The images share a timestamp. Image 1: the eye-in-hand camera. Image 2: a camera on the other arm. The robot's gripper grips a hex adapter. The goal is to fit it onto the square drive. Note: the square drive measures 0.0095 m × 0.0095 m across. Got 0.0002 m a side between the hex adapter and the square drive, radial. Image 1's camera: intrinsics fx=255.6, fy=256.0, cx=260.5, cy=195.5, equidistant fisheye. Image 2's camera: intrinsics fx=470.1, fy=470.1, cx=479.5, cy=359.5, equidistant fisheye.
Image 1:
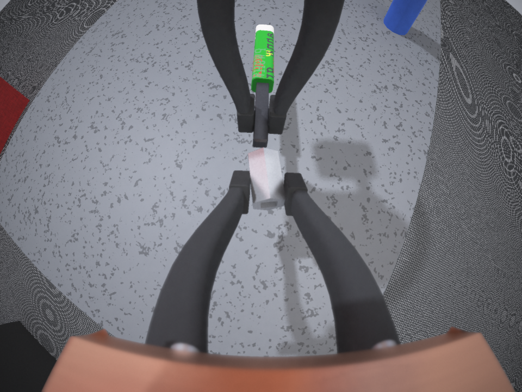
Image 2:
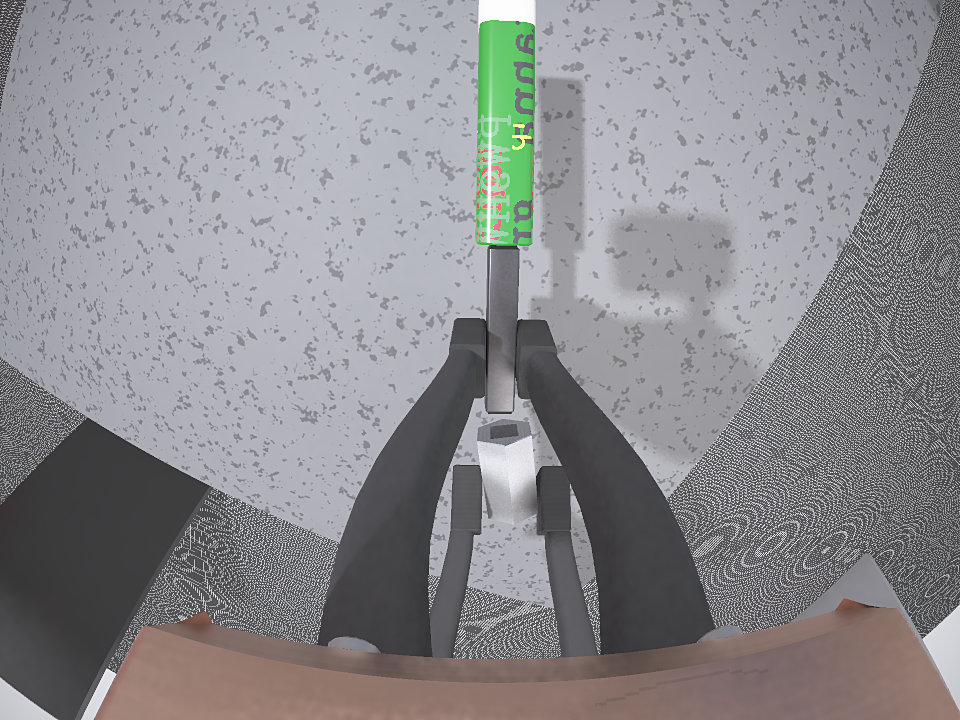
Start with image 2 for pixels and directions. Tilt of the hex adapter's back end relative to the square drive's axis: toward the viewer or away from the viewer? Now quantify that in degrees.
away, 1°
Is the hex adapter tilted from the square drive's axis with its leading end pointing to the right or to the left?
left
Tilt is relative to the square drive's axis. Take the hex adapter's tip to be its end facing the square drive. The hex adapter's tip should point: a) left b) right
b
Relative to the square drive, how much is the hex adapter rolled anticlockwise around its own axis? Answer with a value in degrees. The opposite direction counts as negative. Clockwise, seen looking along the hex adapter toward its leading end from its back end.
3
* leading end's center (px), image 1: [262, 156]
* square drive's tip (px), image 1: [260, 144]
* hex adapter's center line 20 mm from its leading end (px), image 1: [266, 184]
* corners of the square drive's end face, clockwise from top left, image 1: [254, 141], [266, 141], [265, 148], [253, 147]
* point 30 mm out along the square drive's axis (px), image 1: [258, 187]
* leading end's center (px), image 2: [503, 431]
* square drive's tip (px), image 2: [498, 409]
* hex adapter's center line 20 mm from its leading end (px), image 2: [509, 479]
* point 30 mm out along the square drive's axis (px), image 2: [496, 485]
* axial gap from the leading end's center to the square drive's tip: 8.1 mm
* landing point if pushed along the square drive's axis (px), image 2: [504, 409]
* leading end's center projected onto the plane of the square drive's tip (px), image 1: [263, 145]
